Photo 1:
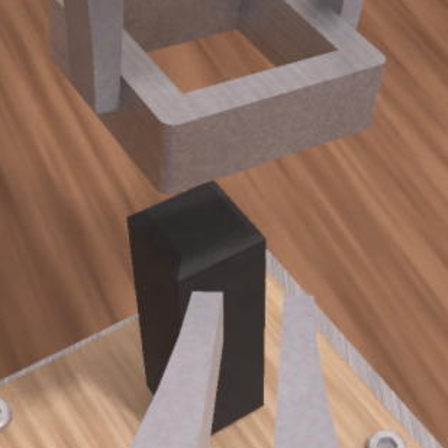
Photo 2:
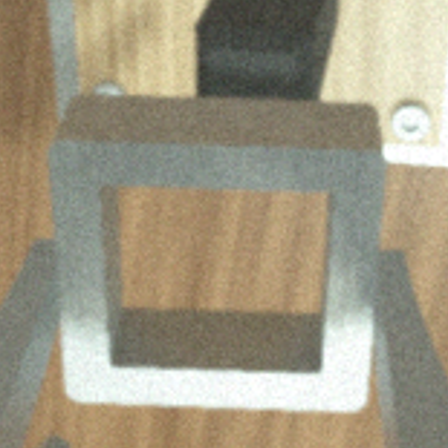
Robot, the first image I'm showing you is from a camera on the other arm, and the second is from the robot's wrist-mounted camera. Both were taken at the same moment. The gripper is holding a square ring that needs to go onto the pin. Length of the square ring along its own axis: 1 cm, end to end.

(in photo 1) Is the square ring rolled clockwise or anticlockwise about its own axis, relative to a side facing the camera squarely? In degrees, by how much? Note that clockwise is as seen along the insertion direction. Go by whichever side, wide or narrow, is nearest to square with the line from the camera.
Anticlockwise, 34 deg

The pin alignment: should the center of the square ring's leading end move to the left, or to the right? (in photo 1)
Left

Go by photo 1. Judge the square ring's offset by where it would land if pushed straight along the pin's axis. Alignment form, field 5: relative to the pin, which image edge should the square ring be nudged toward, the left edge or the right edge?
Left edge

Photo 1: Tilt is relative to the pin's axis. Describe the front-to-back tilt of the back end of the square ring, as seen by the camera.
Leaning away from the camera

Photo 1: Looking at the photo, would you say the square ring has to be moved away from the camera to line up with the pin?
Yes

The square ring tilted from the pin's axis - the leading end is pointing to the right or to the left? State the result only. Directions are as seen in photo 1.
Left

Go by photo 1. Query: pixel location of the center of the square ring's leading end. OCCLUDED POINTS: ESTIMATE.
(209, 91)

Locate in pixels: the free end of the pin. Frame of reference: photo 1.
(195, 218)

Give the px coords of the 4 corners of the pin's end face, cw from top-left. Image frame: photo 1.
(144, 210), (207, 182), (246, 226), (182, 256)

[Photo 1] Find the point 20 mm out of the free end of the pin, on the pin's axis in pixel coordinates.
(189, 111)

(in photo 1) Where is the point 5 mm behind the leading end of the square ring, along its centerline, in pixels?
(212, 57)

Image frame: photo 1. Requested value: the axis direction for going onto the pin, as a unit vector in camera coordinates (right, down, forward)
[-0.03, 0.71, 0.71]

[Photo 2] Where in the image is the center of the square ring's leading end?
(222, 227)

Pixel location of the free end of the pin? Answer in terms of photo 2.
(251, 90)

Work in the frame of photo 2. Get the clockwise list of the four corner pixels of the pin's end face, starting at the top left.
(207, 47), (295, 53), (293, 132), (208, 126)

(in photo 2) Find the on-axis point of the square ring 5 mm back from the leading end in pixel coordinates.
(219, 255)

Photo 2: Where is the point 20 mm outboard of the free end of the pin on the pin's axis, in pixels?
(222, 170)

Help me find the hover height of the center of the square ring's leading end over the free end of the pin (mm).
25.5 mm

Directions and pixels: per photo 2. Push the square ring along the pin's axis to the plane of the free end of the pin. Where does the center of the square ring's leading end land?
(259, 117)

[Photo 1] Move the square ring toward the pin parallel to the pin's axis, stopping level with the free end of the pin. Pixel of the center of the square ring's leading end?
(214, 230)
